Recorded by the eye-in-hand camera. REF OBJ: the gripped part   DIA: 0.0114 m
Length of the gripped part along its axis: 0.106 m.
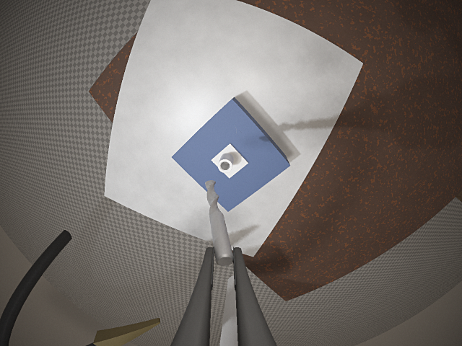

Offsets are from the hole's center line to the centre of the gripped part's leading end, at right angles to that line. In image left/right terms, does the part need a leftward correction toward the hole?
No

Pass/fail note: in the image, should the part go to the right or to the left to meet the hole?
To the right

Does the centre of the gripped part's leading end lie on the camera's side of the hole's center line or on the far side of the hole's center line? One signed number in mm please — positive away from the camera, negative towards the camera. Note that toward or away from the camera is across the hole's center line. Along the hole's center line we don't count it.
-16

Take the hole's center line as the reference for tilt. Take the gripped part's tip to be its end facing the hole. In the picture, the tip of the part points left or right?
left

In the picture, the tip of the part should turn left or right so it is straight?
right

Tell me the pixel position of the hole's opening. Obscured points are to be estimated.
(225, 166)

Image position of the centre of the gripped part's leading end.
(210, 182)

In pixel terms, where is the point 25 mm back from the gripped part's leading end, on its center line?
(212, 194)

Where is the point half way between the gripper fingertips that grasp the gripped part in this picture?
(223, 249)

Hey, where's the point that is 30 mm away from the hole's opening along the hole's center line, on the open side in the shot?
(222, 174)

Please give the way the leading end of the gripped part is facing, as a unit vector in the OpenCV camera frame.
[-0.16, -0.43, 0.89]

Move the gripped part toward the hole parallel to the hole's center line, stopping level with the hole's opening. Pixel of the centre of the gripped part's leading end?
(221, 154)

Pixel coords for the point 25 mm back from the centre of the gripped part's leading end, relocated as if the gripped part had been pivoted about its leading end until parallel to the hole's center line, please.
(205, 194)

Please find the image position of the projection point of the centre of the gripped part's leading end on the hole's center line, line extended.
(215, 198)
